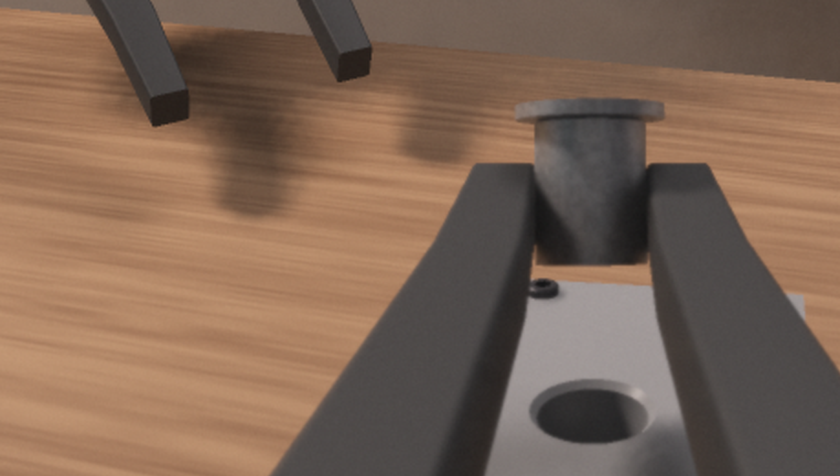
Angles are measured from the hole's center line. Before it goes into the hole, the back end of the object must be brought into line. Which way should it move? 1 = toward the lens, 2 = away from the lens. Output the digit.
1
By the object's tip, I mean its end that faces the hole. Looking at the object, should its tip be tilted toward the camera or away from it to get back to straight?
away
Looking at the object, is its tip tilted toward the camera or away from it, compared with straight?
toward
